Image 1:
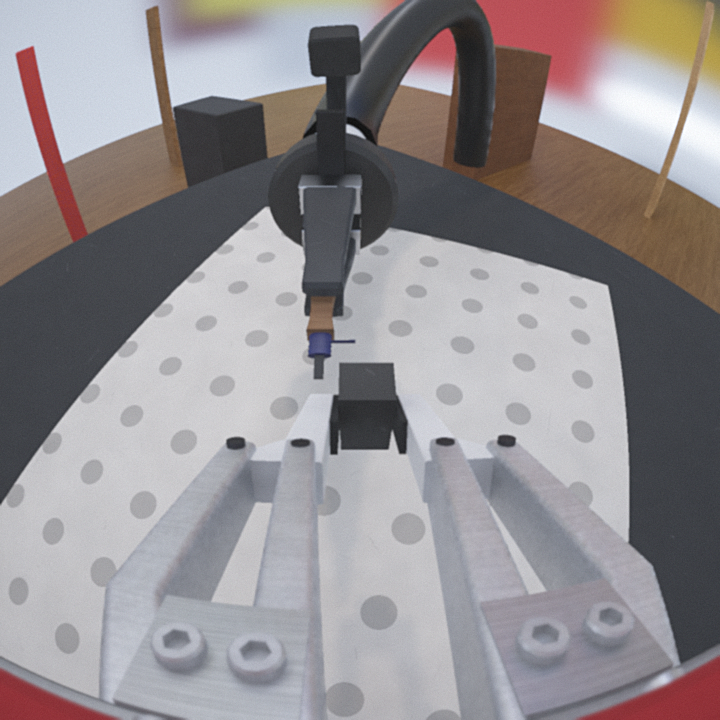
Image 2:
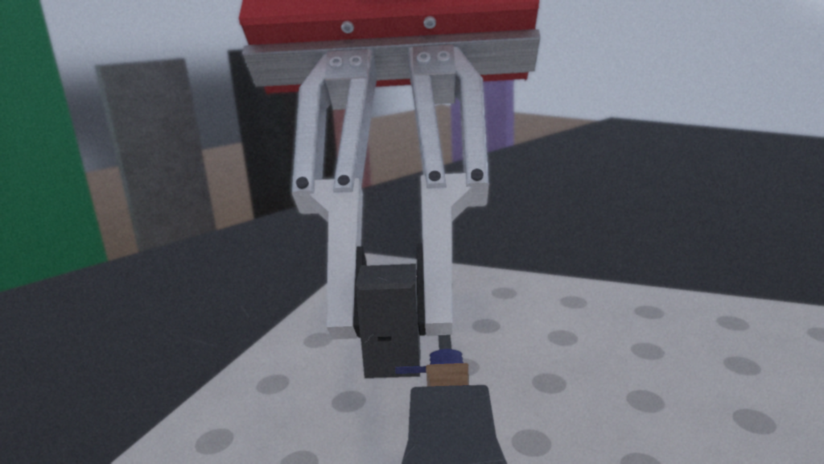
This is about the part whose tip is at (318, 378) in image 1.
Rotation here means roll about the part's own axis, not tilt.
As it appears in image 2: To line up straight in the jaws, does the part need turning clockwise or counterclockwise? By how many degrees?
0 degrees
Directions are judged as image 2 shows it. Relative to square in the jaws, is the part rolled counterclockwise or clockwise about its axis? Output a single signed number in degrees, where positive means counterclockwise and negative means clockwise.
0
